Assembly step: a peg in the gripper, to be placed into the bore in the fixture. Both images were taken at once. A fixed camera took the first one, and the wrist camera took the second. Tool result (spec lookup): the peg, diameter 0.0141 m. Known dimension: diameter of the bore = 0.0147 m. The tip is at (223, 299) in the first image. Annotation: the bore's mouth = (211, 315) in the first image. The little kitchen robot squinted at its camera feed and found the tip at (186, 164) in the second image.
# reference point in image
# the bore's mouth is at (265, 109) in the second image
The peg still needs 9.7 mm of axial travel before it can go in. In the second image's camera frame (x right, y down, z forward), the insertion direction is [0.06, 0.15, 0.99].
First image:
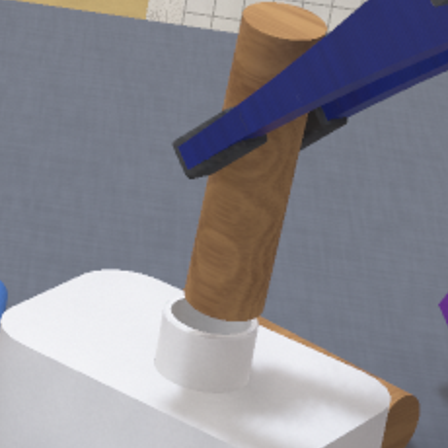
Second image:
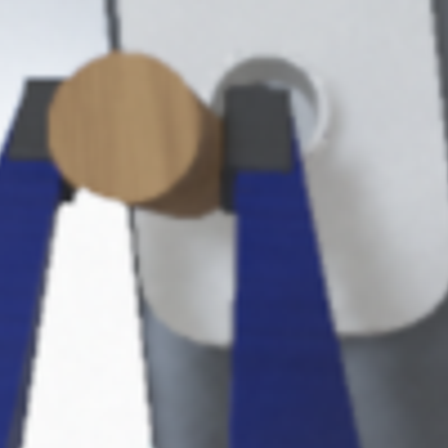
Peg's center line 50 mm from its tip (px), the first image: (279, 46)
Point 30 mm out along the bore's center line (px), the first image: (238, 164)
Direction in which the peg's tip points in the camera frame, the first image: [-0.12, 0.90, 0.42]
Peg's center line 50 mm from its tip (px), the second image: (131, 131)
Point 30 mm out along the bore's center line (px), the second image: (263, 65)
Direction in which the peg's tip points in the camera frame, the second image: [0.11, 0.08, 0.99]
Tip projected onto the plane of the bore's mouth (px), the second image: (190, 174)
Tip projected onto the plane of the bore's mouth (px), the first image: (215, 348)

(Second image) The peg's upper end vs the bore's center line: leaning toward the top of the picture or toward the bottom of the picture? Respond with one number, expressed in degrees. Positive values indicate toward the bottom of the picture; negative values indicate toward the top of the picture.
4

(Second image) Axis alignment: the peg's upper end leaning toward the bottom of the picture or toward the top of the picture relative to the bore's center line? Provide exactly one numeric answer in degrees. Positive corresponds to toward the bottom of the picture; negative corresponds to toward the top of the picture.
4

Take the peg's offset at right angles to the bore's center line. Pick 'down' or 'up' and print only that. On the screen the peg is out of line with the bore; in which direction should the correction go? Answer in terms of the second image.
up

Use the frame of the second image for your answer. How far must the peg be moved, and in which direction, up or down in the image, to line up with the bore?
8.6 mm up

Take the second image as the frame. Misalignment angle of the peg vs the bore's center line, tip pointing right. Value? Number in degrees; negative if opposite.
3

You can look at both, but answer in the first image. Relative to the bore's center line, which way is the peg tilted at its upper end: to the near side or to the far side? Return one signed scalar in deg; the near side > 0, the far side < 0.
5

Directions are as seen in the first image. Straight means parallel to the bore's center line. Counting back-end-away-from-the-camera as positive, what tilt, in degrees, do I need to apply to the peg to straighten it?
5 degrees

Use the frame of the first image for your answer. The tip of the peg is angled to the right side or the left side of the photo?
It is angled to the left side.
